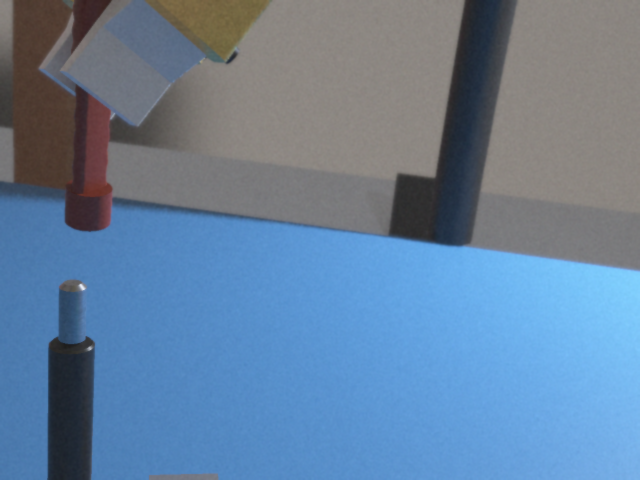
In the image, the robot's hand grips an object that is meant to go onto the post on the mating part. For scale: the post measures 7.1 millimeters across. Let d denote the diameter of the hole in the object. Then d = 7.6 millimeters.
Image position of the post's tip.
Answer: (72, 282)
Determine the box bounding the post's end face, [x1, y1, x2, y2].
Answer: [63, 279, 82, 285]
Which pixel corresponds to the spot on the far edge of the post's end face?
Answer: (73, 279)
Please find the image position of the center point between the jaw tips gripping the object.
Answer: (86, 96)
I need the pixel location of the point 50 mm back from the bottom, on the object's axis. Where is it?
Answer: (96, 31)
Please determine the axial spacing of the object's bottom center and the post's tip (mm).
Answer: 16.2 mm
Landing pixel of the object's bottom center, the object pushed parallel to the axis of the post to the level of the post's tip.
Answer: (86, 279)
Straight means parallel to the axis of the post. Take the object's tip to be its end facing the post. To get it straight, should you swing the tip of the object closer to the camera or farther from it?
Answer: closer
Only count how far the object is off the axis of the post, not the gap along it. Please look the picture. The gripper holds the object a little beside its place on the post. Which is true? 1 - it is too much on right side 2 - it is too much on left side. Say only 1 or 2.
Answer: 1
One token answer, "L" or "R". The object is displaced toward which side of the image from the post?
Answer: R
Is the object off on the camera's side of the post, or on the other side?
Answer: the other side
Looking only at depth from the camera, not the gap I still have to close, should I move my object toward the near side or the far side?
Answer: Toward the near side.
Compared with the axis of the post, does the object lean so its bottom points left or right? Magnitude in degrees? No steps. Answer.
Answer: left, 1 deg
